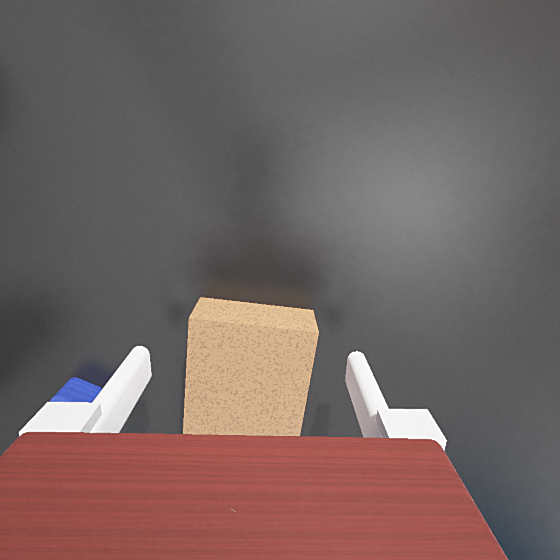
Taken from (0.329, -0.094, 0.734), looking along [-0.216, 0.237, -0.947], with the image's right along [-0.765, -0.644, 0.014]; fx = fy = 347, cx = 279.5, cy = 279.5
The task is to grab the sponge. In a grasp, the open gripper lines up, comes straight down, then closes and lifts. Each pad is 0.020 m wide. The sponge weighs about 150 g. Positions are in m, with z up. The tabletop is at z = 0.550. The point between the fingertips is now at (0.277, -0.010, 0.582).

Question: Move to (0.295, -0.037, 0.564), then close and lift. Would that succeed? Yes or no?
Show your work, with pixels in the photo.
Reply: Open fingertips: (161, 291) and (349, 296)
Their height above the table: 0.014 m
Way in: clear.
The fingers overlap it by 0.014 m from their tips.
They only catch its edge, so the first finger pushes it aside.
Answer: No

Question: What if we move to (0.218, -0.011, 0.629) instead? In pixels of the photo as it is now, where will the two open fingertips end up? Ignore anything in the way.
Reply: (233, 504) and (471, 508)

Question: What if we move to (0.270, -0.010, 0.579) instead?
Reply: (162, 367) and (353, 372)
